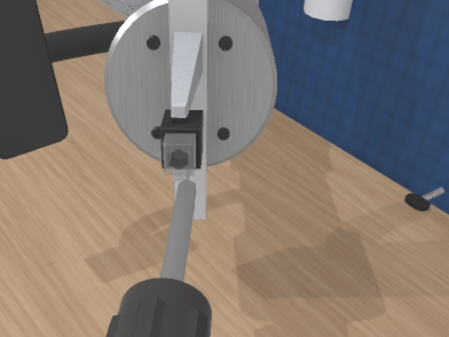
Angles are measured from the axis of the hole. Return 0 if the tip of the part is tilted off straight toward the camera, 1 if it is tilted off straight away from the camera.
0
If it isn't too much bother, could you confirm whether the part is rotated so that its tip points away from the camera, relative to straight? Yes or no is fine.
No
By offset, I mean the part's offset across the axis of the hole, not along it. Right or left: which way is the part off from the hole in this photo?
It's off to the right.
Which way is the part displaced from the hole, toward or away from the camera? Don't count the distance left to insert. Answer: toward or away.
away
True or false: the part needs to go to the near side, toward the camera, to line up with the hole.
True
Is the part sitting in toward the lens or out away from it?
out
